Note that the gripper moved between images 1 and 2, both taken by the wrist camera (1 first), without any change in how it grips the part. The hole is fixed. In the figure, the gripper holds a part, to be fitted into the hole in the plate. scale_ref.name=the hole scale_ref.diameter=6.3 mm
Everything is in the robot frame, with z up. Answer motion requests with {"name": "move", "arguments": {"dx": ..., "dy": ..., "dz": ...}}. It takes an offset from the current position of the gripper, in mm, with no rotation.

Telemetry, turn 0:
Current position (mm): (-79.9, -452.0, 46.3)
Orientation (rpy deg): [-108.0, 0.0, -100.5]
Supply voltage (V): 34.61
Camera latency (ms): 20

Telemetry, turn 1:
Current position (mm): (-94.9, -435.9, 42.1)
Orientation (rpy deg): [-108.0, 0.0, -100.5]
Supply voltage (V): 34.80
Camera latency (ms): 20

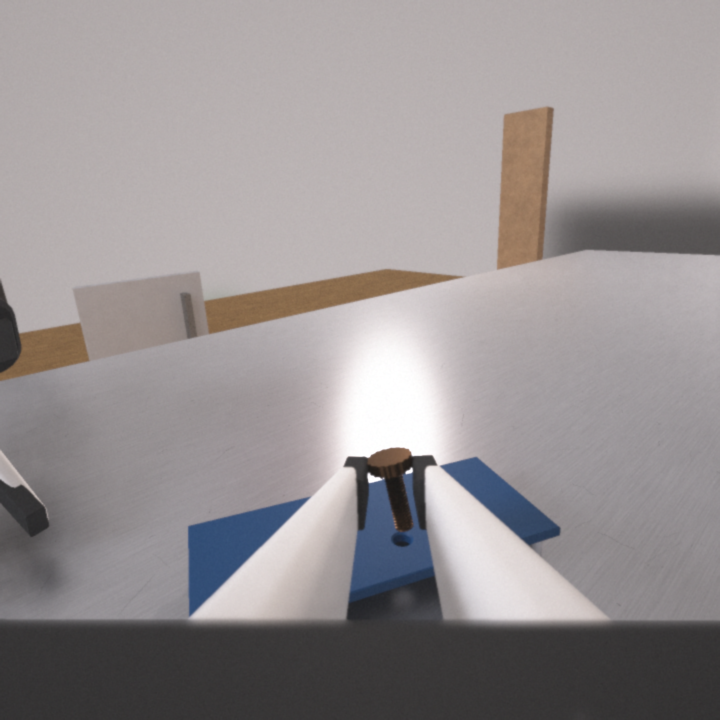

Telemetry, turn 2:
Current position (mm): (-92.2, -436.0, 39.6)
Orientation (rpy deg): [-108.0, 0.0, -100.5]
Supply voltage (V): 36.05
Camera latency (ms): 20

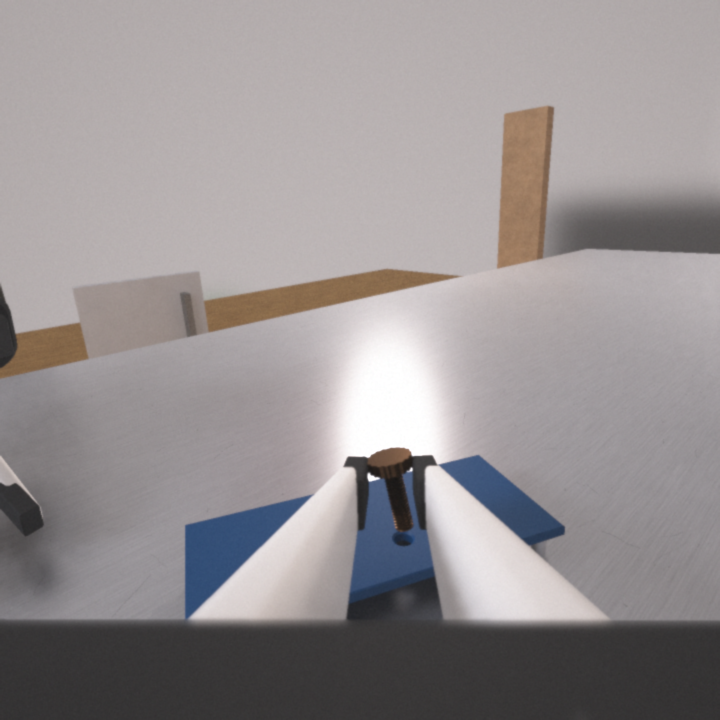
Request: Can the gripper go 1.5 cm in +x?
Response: {"name": "move", "arguments": {"dx": 15.0, "dy": 0.0, "dz": 0.0}}
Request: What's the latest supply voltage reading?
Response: 36.05 V
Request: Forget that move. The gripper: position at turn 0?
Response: (-79.9, -452.0, 46.3)
